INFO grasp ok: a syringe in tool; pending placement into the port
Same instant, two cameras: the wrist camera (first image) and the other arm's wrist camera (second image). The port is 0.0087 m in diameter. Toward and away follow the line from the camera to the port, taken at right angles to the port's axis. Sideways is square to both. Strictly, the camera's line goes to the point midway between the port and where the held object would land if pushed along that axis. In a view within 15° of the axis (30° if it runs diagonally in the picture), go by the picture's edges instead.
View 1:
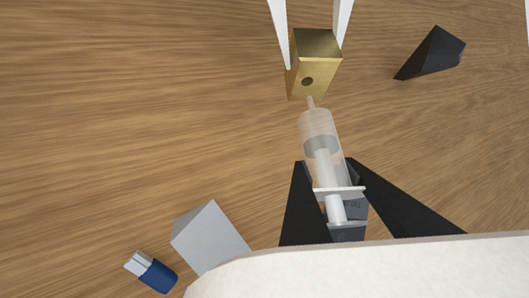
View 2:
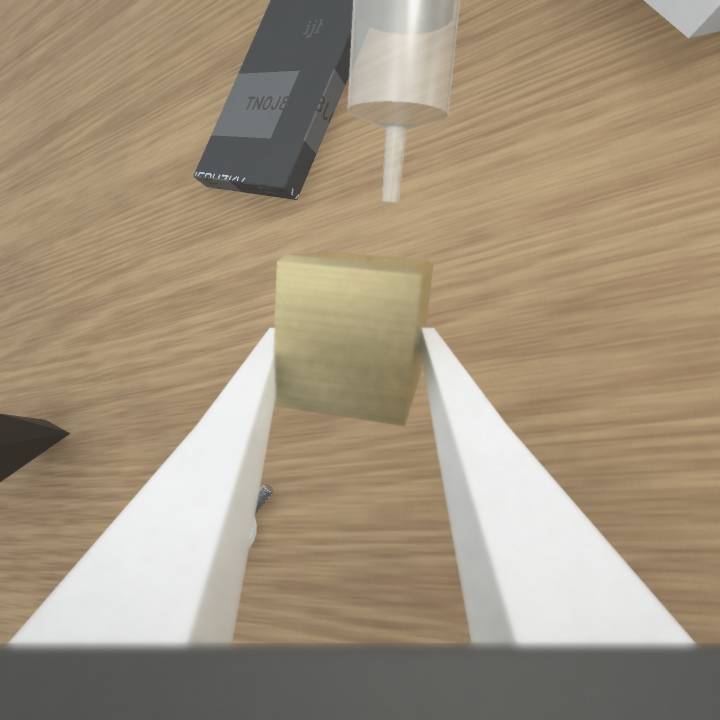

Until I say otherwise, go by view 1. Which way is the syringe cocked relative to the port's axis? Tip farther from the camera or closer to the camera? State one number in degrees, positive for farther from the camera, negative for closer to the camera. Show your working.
Tip at (309, 97)
50 mm back along its center line: (324, 162)
If it were straight, that would be at (322, 163)
The difference has a component of 0.6 px closer to the camera
At about 0.59 px/mm, that's 0.6 / 0.59 = 1.0 mm
Its rear end leans asin(1.0 / 50) = 1° that way, so its tip points farther from the camera
Answer: 1
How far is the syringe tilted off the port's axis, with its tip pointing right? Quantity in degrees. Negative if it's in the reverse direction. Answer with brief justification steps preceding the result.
Tip at (309, 97)
50 mm back along its center line: (324, 162)
If it were straight, that would be at (322, 163)
The difference has a component of 2.0 px right
At about 1.8 px/mm, that's 2.0 / 1.8 = 1.1 mm
Its rear end leans asin(1.1 / 50) = 1° that way, so its tip points left
Answer: -1
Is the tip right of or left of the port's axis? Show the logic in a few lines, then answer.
Tip at (309, 97), port at (307, 81)
Gap along the axis ≈ 12.9 mm
Pushed straight in, it lands at (306, 83)
Its miss has a component of 1.2 px left
Scale that way ≈ 1.43 px/mm
Offset = 1.2 / 1.43 = 0.8 mm
Answer: Left
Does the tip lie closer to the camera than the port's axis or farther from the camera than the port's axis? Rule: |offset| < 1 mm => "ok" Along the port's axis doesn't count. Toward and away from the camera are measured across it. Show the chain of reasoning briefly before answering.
View 1: tip at (309, 97), port at (307, 81)
View 2: tip at (390, 202), port at (383, 259)
Let g be the gap along the axis, d the offset away from view 1's camera, and s the offset to the right in view 1
s ≈ -0.8 mm
In view 1 it looks 10.7 mm out along the axis: 0.72 g + 0.7 d = 10.7
In view 2 it looks 13.0 mm out along the axis: 1.0 g + 0.04 d - 0.01 s = 13.0
Solving: g = 12.9 mm, d = 2.0 mm
Answer: Farther
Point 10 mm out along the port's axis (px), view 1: (309, 92)
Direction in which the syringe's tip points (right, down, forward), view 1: [-0.06, -0.88, 0.46]
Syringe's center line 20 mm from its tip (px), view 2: (398, 105)
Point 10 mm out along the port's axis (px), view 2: (388, 214)
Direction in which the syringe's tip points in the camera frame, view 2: [-0.06, 0.96, 0.27]
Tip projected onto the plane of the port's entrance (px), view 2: (385, 259)
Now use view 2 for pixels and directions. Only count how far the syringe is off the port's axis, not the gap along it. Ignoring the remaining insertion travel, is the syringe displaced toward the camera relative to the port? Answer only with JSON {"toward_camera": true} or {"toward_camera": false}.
{"toward_camera": false}
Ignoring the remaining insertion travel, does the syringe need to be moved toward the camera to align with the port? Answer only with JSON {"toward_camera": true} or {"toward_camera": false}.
{"toward_camera": true}
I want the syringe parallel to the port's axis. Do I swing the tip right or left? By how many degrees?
1° left
